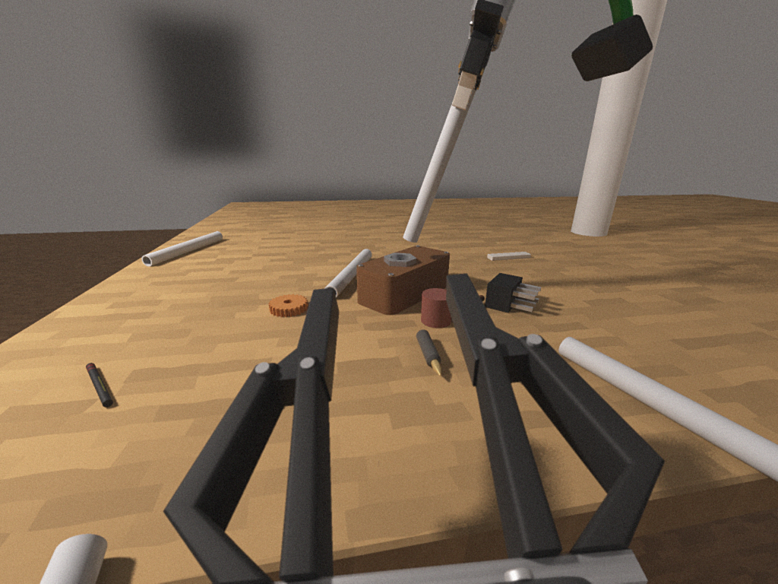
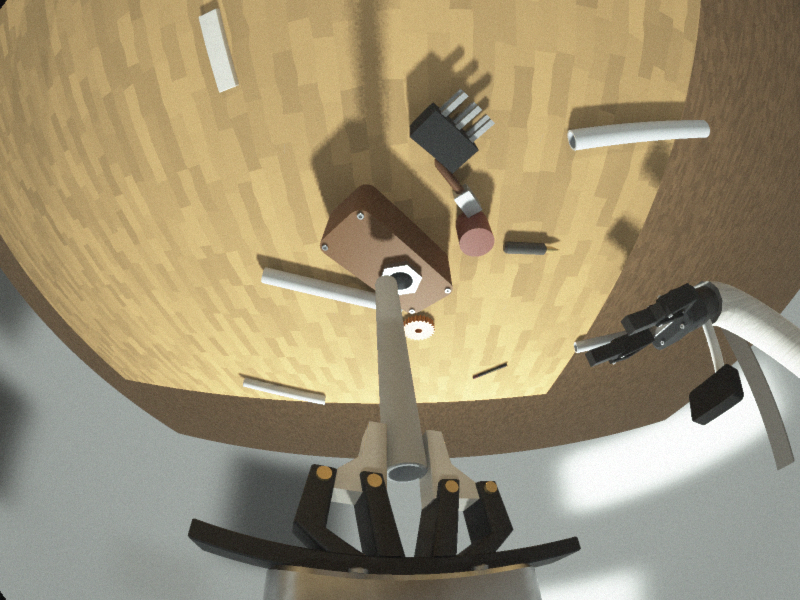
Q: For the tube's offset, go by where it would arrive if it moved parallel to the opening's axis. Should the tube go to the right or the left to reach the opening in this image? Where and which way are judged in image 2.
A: The right
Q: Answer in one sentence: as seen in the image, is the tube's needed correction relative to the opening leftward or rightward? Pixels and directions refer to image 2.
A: Its needed correction is rightward.
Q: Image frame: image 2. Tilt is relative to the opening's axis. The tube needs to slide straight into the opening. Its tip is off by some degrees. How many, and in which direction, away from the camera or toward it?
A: 18 degrees, away from the camera.
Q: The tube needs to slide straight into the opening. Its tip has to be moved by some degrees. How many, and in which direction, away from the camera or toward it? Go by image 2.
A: 18 degrees, toward the camera.
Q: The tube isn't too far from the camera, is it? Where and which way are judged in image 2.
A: No, it isn't.
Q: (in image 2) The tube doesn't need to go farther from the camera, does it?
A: Yes, it does.
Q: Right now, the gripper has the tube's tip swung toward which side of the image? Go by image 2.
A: Left
